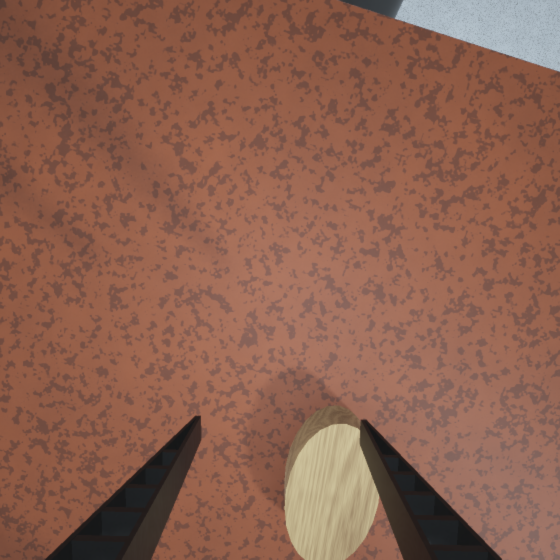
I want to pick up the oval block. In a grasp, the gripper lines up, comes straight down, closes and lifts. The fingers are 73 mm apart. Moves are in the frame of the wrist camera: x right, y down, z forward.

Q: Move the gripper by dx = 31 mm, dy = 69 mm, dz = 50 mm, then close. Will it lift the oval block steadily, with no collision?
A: Yes

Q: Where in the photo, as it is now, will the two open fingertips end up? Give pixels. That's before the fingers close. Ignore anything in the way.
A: (271, 497) and (387, 500)
